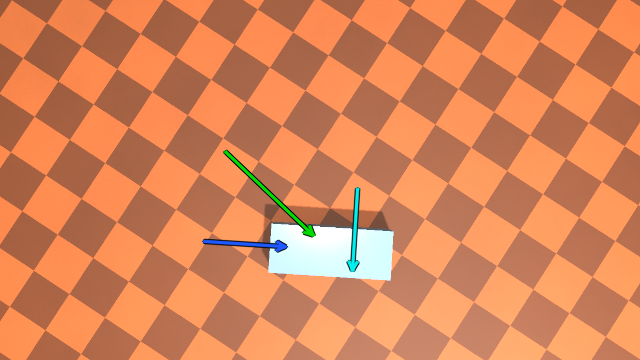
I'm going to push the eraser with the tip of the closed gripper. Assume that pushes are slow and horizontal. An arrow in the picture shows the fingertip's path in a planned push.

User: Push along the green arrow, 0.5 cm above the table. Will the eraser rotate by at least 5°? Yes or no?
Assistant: Yes
